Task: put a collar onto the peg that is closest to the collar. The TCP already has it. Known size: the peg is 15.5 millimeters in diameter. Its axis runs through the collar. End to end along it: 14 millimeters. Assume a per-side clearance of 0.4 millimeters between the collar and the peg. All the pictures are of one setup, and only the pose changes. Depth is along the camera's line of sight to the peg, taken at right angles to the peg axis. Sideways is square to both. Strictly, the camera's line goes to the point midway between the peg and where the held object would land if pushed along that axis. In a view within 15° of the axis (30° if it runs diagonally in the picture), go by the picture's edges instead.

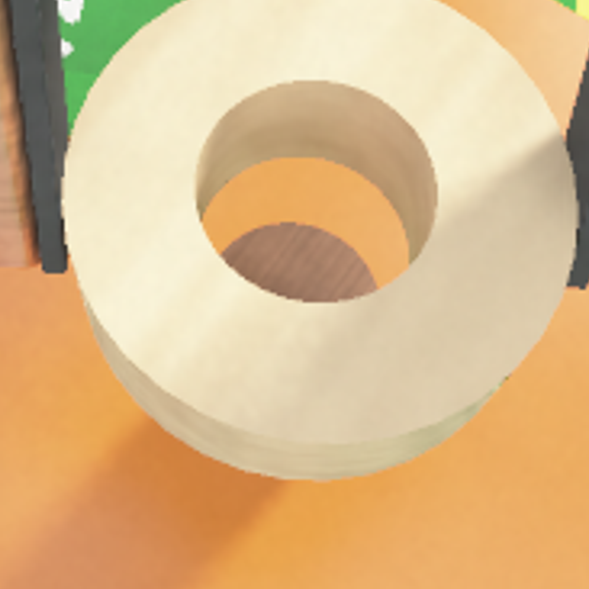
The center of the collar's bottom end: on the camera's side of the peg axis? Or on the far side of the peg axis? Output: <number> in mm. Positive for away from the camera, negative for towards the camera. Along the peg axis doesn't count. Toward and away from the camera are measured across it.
0.0
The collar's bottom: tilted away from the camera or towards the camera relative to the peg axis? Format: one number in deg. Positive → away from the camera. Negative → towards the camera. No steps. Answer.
0
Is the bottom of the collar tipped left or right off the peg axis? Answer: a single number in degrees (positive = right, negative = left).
0
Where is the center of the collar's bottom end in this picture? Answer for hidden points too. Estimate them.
(301, 253)
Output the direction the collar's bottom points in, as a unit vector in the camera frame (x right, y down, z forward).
[0.07, 0.42, 0.90]

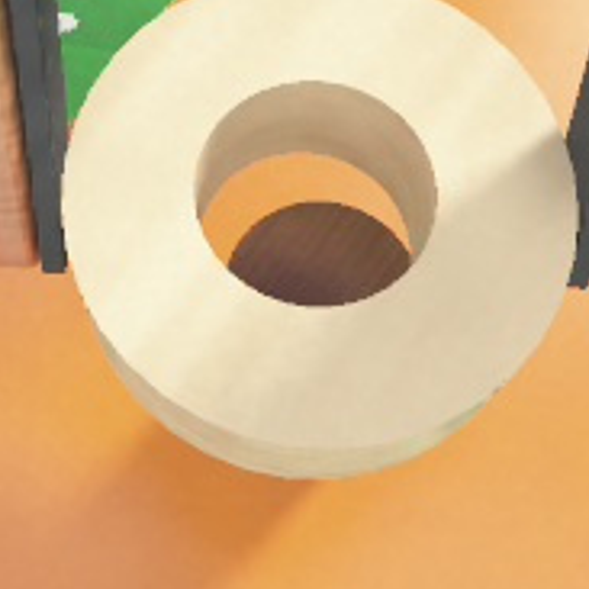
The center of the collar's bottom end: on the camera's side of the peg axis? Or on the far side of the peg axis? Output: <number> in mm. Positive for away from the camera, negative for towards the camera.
1.8
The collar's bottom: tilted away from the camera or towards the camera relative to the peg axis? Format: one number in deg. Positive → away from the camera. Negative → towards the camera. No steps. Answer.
2
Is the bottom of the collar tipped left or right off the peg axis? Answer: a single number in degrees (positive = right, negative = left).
0
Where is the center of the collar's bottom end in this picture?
(302, 250)
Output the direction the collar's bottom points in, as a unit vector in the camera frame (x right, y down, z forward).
[0.09, 0.39, 0.92]

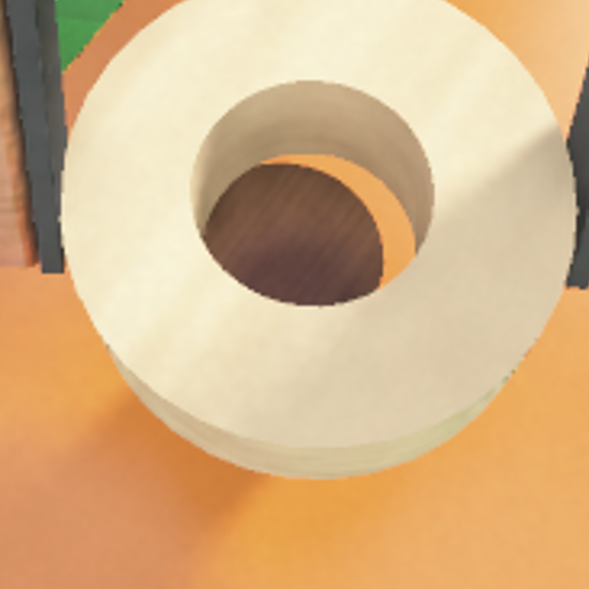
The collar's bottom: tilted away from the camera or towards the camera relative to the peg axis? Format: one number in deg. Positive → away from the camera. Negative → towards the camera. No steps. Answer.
1
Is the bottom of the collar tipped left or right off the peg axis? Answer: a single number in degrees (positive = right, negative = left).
2
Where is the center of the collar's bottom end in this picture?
(307, 251)
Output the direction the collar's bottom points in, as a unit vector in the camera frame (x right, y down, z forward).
[0.13, 0.40, 0.91]

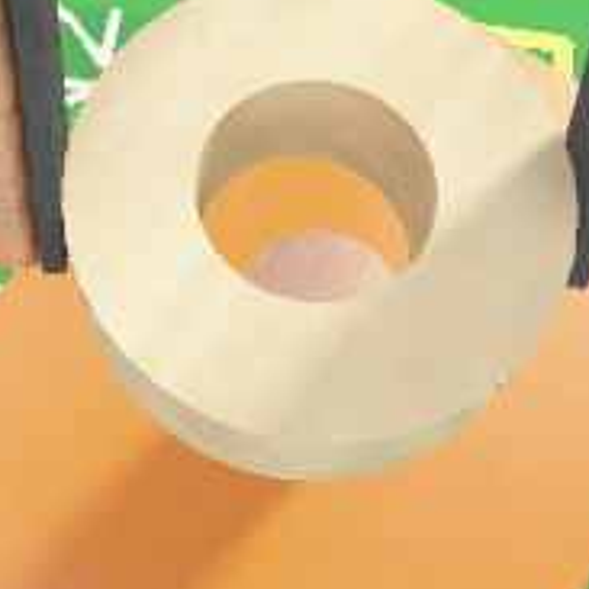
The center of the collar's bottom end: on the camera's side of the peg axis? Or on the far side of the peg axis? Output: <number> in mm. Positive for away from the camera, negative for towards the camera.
-9.0
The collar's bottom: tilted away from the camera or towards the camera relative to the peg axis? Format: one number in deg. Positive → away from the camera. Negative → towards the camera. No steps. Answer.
4
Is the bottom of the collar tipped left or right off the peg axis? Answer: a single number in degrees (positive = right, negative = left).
1
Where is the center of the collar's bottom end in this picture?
(301, 253)
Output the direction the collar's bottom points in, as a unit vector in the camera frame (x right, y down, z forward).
[0.07, 0.42, 0.90]

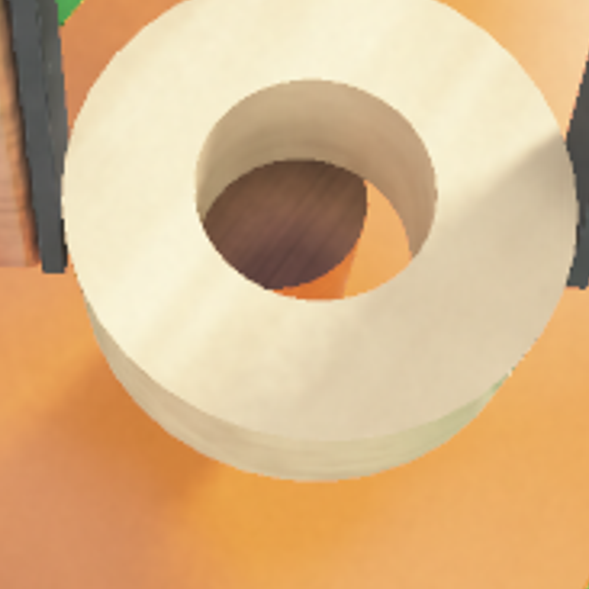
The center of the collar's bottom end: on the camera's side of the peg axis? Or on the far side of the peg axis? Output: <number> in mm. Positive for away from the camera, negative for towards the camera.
-4.6
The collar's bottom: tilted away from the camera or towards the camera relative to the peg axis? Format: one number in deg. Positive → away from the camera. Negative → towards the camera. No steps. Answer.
-1
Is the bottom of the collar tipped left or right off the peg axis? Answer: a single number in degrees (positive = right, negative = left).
0
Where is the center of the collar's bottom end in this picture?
(302, 255)
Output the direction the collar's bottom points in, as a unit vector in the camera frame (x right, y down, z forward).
[0.08, 0.44, 0.90]

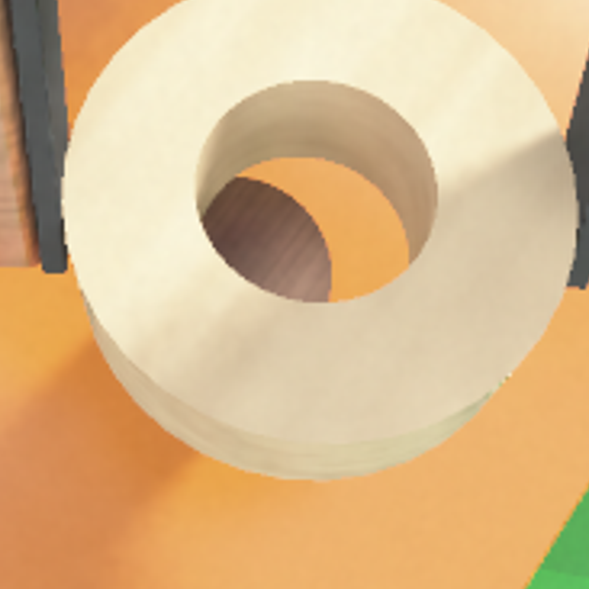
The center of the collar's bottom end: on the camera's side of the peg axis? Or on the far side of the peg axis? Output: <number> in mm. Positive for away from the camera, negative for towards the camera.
3.3
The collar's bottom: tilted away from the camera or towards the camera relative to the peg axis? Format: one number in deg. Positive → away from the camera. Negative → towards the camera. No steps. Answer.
-2
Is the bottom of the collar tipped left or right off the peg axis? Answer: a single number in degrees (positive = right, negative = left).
8
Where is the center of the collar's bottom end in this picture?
(301, 253)
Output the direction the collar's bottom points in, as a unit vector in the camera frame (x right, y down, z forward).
[0.07, 0.42, 0.90]

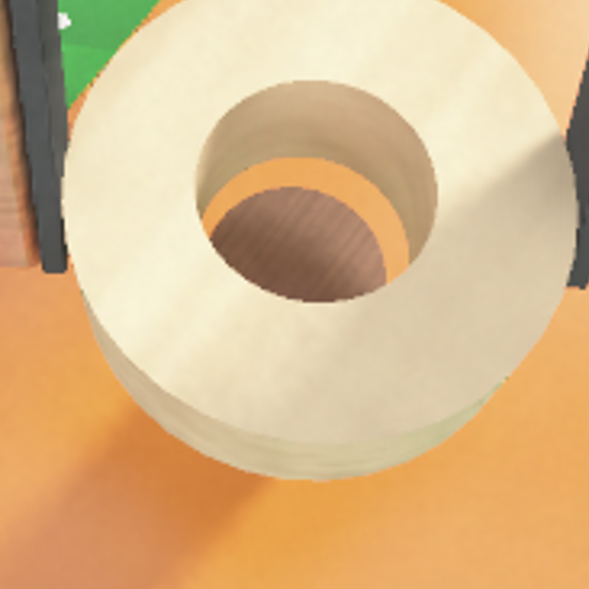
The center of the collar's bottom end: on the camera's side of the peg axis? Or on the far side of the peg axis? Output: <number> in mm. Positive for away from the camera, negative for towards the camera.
-1.9
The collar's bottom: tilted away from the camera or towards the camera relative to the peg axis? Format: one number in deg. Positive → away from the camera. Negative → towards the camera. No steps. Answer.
0
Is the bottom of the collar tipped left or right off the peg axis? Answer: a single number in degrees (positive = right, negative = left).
0
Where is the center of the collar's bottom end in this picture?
(301, 253)
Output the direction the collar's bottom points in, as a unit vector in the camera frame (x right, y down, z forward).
[0.07, 0.42, 0.90]

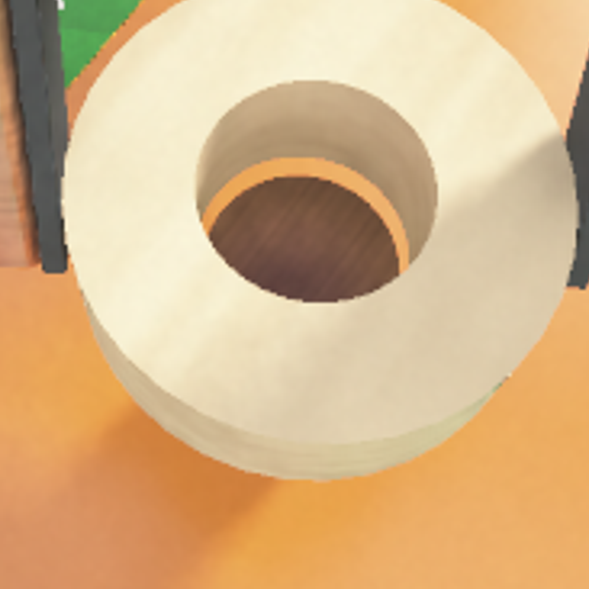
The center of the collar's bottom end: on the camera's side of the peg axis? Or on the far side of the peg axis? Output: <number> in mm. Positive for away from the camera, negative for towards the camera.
0.1
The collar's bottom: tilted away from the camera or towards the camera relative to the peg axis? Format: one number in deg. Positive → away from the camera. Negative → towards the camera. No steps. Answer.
0
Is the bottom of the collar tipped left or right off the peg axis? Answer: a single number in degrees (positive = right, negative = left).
0
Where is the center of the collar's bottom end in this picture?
(301, 253)
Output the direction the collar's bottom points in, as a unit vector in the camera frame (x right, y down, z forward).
[0.07, 0.42, 0.90]
